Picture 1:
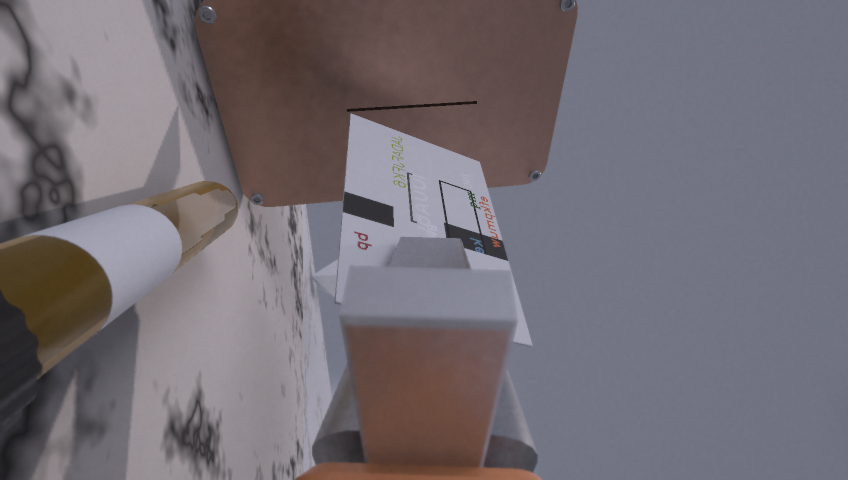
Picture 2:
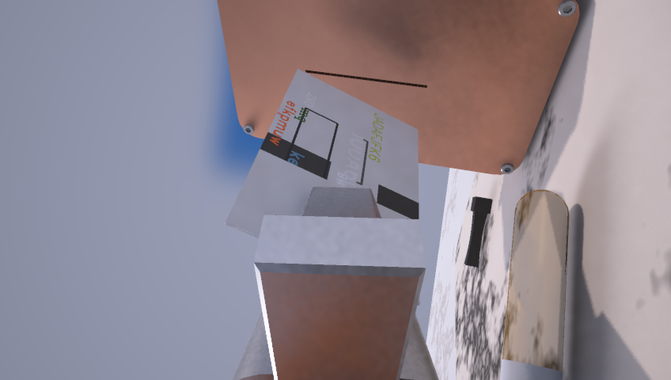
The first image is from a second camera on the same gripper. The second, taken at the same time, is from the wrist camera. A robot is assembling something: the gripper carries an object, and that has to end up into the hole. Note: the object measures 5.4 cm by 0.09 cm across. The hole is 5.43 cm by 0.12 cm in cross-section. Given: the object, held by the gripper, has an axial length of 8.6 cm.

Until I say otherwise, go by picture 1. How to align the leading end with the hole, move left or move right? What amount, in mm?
right, 2.6 mm
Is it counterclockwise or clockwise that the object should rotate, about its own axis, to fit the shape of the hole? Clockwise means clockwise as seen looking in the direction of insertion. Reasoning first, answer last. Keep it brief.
Across its leading end, its midline runs from x=354, y=115 to x=476, y=161
Matched to the hole, that would run from x=350, y=141 to x=484, y=137
So it's rolled about 24° clockwise
Answer: counterclockwise
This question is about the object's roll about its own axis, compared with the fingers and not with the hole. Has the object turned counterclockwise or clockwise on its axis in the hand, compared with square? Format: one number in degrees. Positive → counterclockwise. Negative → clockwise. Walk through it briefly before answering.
Across its leading end, its midline runs from x=354, y=115 to x=476, y=161
Square in the fingers, that would run from x=350, y=141 to x=484, y=137
So it's rolled about 25° clockwise
Answer: -25
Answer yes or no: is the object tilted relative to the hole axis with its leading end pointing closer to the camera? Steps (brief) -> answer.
Leading end at x=418, y=139
50 mm back along its center line: x=429, y=227
If it were straight, that would be at x=445, y=217
The difference has a component of 5.4 px farther from the camera
At about 2.6 px/mm, that's 5.4 / 2.6 = 2.1 mm
Its back end leans asin(2.1 / 50) = 2° that way, so its leading end points closer to the camera
Answer: yes
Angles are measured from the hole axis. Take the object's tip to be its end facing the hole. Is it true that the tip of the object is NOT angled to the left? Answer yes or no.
yes
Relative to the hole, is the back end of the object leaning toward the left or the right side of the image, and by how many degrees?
Toward the left side, 7 degrees
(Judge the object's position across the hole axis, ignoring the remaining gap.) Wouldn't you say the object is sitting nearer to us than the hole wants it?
No
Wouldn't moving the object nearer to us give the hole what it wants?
Yes
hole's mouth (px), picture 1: x=413, y=106
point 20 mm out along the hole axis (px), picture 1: x=421, y=127
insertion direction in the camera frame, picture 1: [-0.17, -0.63, 0.76]
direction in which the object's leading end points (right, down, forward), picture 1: [-0.08, -0.69, 0.72]
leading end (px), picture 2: x=359, y=100
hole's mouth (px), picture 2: x=365, y=78
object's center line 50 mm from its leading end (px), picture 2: x=343, y=177
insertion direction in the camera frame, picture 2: [0.23, -0.68, 0.70]
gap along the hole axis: 22.9 mm
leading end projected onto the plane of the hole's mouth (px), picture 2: x=369, y=72
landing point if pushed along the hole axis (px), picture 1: x=409, y=114
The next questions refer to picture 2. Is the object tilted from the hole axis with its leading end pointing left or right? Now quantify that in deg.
left, 4°
